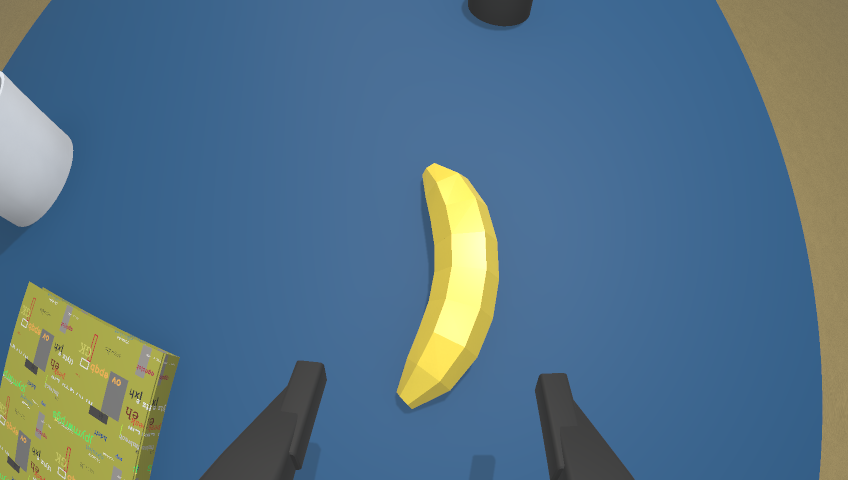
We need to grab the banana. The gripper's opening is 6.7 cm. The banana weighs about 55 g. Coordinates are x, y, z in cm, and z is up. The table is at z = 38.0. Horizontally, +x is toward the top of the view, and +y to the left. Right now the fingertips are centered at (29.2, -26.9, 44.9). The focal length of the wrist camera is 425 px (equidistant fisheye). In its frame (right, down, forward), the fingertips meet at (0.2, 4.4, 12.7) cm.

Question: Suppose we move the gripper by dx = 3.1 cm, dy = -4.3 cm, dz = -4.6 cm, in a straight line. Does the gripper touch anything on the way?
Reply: Yes.

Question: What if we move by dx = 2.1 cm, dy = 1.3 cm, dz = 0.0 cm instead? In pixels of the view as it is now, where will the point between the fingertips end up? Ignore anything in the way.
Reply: (389, 313)

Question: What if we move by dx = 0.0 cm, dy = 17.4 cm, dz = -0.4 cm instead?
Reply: (43, 341)

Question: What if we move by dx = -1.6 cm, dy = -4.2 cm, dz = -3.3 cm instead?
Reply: (539, 419)
